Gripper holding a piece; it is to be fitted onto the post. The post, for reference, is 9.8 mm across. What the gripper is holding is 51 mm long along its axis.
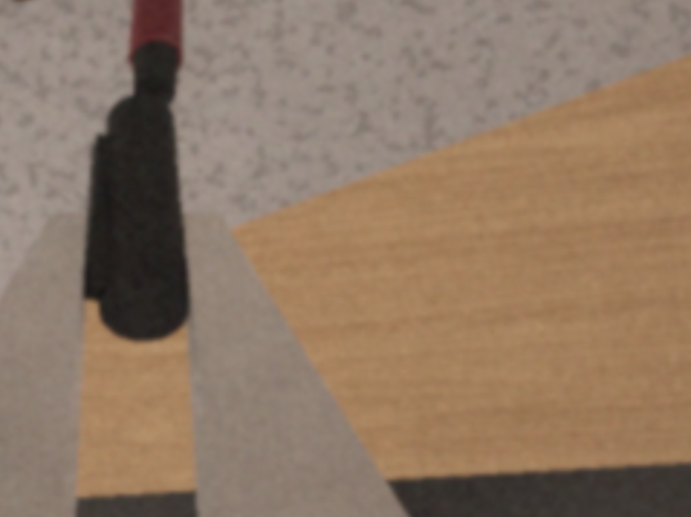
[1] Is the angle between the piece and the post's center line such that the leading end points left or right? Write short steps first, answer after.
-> Leading end at (140, 122)
50 mm back along its center line: (143, 306)
If it were straight, that would be at (128, 330)
The difference has a component of 14.4 px right
At about 6.71 px/mm, that's 14.4 / 6.71 = 2.1 mm
Its rear end leans asin(2.1 / 50) = 2° that way, so its leading end points left
=> left
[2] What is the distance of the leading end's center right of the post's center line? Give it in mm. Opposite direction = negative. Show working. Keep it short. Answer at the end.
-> Leading end at (140, 122), post at (153, 116)
Gap along the axis ≈ 2.9 mm
Pushed straight on, it lands at (141, 113)
Its miss has a component of 12.4 px left
Scale that way ≈ 5.1 px/mm
Offset = 12.4 / 5.1 = 2.4 mm
=> -2.4
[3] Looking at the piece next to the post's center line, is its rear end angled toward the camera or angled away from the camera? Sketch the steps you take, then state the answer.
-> Leading end at (140, 122)
50 mm back along its center line: (143, 306)
If it were straight, that would be at (128, 330)
The difference has a component of 23.4 px toward the camera
At about 4.21 px/mm, that's 23.4 / 4.21 = 5.6 mm
Its rear end leans asin(5.6 / 50) = 6° that way, so its leading end points away from the camera
=> toward
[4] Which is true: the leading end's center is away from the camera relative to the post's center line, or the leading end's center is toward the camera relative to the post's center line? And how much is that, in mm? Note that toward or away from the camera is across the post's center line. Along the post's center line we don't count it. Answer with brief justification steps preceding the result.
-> Leading end at (140, 122), post at (153, 116)
Gap along the axis ≈ 2.9 mm
Pushed straight on, it lands at (141, 113)
Its miss has a component of 2.7 px toward the camera
Scale that way ≈ 4.0 px/mm
Offset = 2.7 / 4.0 = 0.7 mm
=> 0.7 mm toward
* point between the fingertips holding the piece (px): (135, 222)
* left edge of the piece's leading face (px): (106, 121)
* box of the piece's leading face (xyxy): [106, 92, 175, 151]
